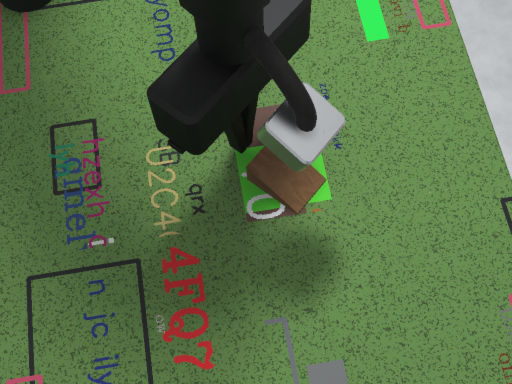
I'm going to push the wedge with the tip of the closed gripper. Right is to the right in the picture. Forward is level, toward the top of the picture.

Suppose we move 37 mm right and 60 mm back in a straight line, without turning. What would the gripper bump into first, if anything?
The wedge
